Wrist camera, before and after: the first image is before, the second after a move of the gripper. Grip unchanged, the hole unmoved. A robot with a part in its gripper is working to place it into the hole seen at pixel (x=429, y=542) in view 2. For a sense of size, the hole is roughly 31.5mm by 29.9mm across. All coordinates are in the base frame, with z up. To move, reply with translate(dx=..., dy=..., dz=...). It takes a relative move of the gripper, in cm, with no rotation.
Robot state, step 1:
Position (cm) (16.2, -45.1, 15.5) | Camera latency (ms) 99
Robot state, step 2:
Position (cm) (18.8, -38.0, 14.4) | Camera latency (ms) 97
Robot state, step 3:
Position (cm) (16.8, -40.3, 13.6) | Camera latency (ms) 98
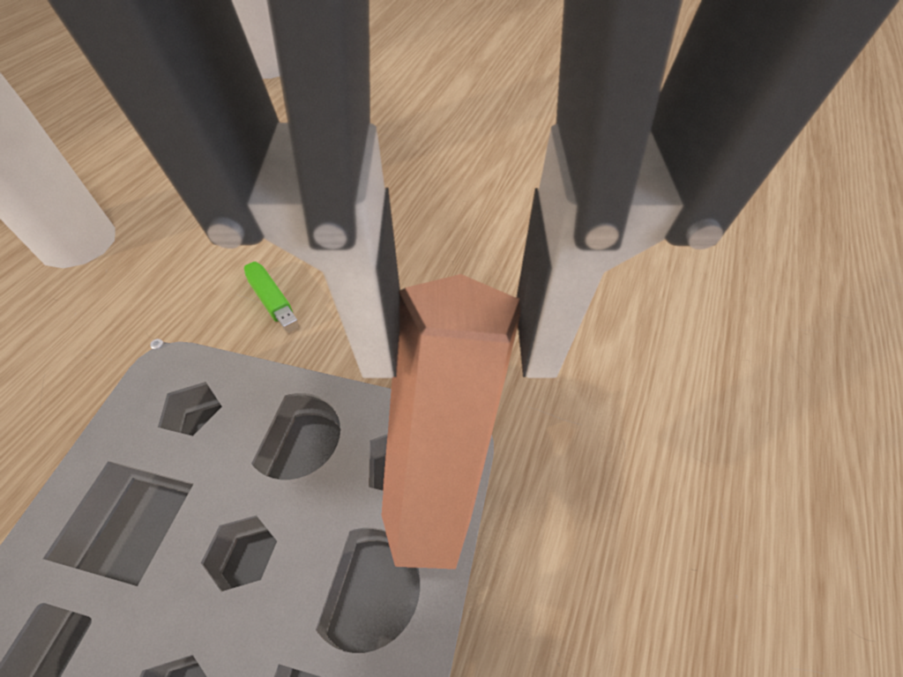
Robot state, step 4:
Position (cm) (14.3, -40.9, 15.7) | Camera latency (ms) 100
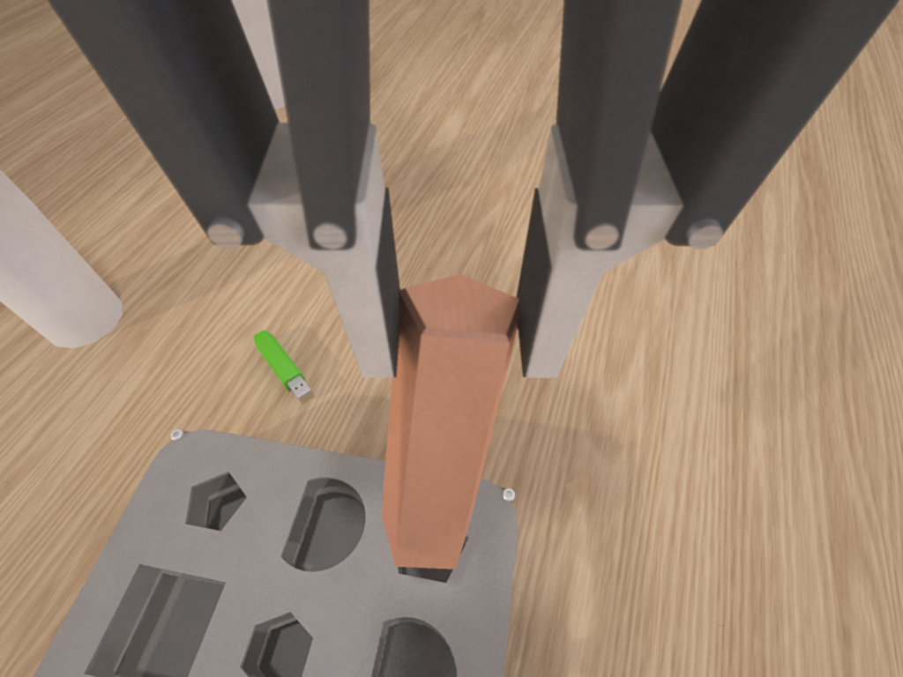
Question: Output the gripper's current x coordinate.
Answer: 14.3 cm

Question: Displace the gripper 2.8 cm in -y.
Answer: translate(dx=0.0, dy=-2.8, dz=0.0)
